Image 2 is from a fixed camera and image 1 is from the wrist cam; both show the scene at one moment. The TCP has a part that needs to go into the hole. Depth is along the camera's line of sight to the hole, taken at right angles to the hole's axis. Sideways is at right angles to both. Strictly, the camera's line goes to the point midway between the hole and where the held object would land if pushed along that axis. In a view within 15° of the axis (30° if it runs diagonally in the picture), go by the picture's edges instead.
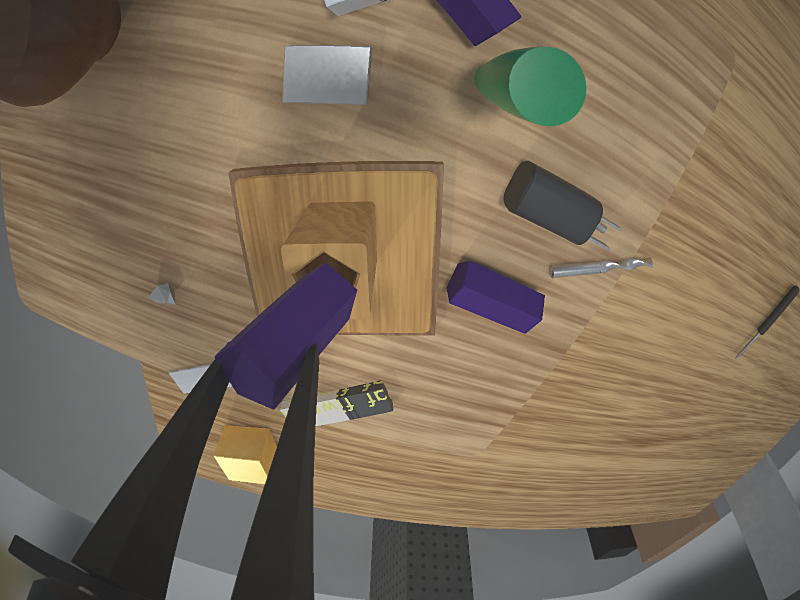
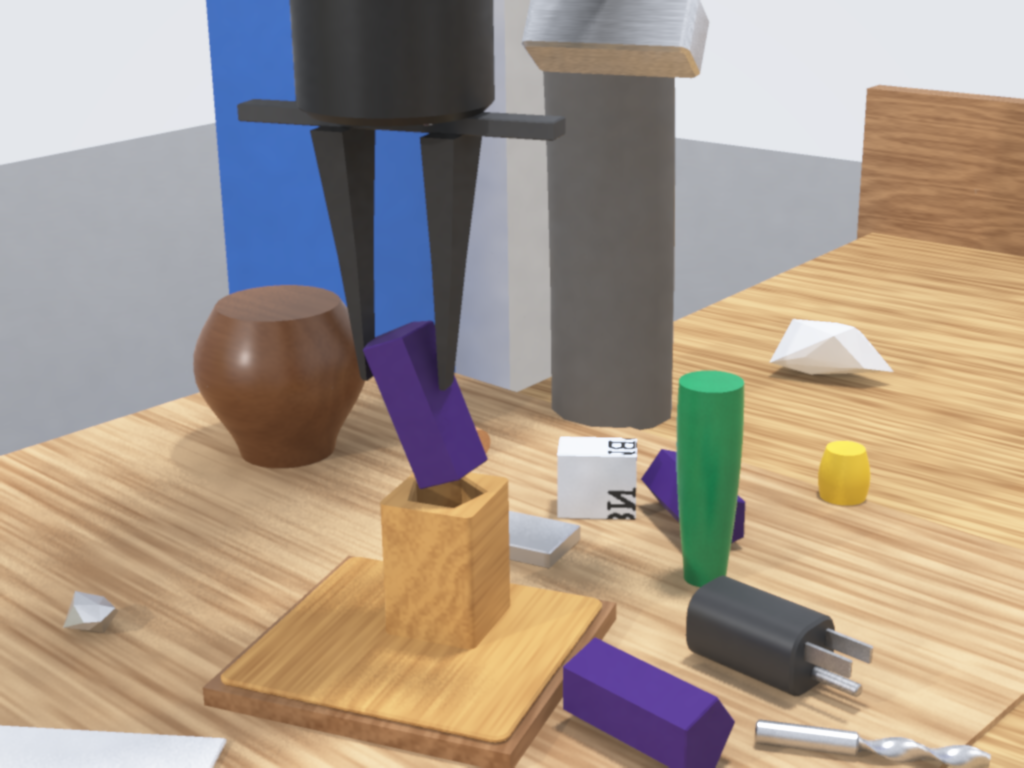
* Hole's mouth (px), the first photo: (326,283)
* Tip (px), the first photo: (330,291)
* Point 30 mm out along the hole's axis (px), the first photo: (312,327)
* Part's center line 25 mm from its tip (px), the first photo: (295,327)
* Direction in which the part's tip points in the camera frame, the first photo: [0.36, -0.52, 0.77]
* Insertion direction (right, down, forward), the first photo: [0.00, -0.55, 0.84]
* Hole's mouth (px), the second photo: (445,490)
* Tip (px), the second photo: (452,472)
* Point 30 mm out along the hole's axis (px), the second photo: (442,411)
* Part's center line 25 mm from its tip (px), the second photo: (426,408)
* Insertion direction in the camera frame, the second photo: [0.01, 0.94, 0.34]
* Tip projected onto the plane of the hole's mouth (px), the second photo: (452,491)
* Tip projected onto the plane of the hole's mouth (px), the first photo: (332,282)
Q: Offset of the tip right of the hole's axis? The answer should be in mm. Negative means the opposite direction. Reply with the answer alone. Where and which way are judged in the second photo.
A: 3
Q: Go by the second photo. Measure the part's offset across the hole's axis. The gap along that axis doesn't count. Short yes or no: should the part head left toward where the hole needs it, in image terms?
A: Yes
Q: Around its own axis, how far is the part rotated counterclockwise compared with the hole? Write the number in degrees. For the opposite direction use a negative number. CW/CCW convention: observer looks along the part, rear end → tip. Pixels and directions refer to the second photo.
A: 0
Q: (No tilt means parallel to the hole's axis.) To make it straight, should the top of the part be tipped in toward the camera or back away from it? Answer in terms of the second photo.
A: It should be tipped 9 degrees in toward the camera.
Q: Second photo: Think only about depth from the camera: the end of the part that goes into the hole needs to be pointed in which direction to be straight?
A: Away from the camera
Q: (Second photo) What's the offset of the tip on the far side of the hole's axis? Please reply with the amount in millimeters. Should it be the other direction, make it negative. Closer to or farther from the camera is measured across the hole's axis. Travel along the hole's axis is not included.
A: -1
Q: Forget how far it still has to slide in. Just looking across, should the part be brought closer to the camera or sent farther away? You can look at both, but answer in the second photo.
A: farther away
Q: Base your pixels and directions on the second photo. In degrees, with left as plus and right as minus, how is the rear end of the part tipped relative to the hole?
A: +20°
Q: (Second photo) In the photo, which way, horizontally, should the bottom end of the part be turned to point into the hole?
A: Left
